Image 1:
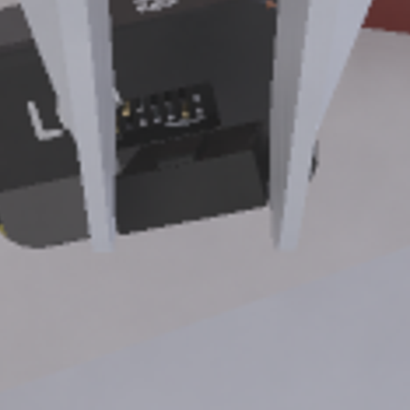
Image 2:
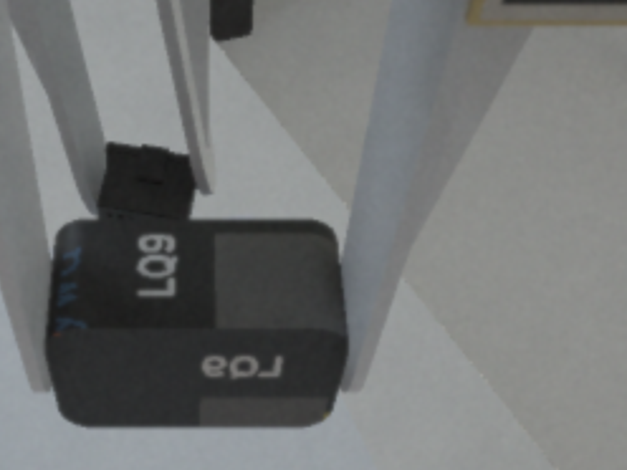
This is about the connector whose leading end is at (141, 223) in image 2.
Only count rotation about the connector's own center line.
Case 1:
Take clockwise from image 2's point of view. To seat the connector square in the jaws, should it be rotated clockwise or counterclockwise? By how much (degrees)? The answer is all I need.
16 deg counterclockwise
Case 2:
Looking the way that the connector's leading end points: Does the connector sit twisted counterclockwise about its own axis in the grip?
yes
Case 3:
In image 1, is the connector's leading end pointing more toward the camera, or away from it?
away
